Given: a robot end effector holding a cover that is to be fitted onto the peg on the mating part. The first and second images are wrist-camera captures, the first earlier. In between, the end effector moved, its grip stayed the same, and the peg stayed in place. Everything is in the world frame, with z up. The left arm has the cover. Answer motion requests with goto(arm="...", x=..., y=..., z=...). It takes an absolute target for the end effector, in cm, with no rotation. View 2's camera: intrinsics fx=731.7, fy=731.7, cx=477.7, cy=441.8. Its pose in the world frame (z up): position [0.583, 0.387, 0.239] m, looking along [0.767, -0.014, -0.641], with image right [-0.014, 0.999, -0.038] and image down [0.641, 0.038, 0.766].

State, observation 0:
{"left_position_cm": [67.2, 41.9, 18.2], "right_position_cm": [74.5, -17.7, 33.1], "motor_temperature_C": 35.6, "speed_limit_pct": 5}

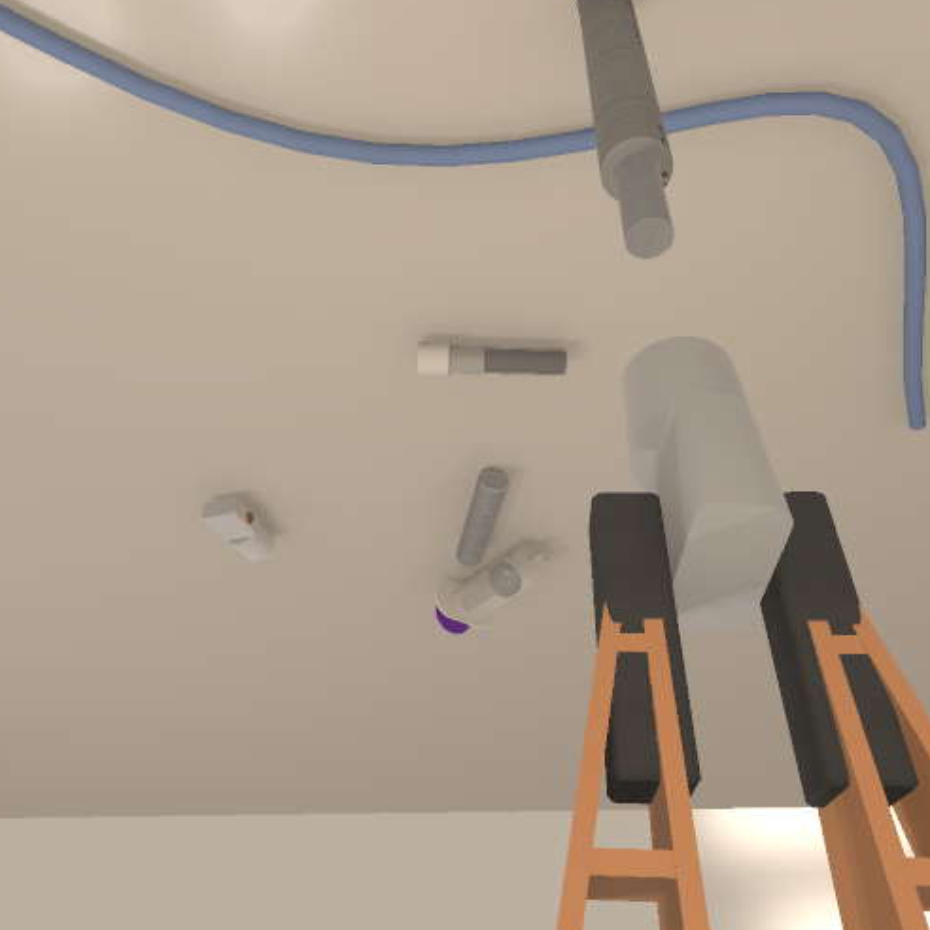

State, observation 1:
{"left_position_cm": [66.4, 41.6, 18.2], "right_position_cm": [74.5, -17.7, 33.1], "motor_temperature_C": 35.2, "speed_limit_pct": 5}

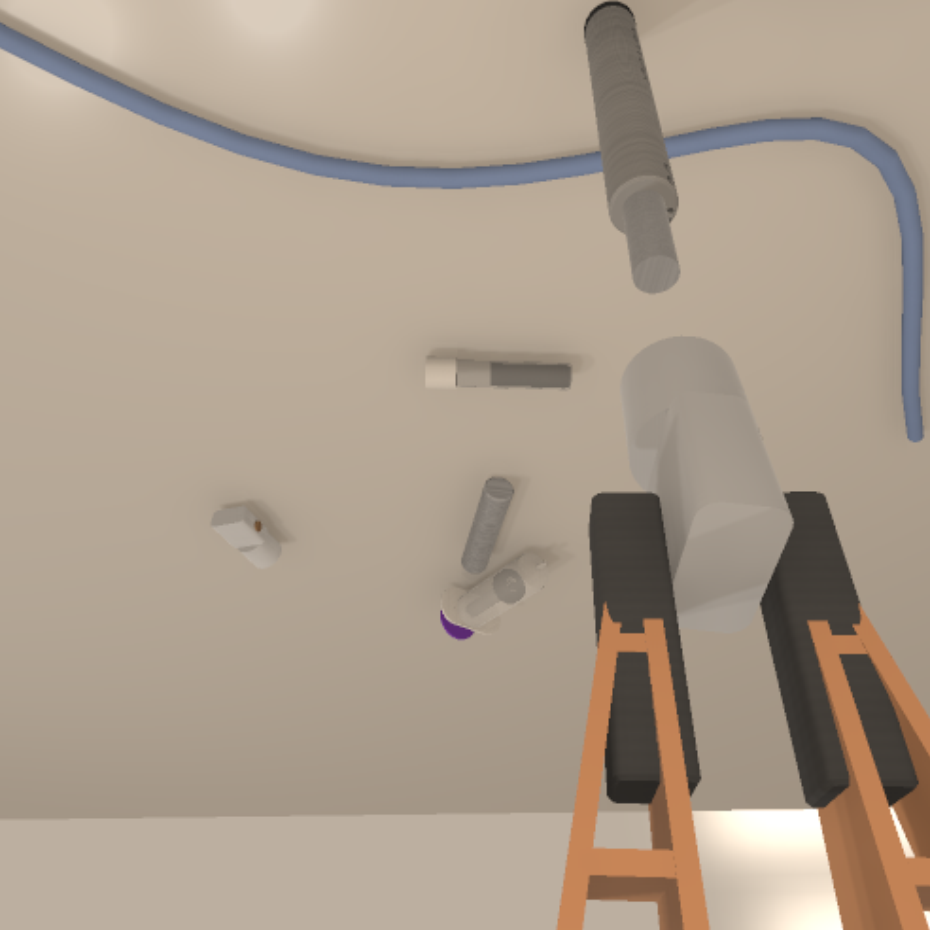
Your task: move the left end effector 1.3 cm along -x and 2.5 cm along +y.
goto(arm="left", x=65.1, y=44.1, z=18.2)
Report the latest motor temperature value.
35.2 C
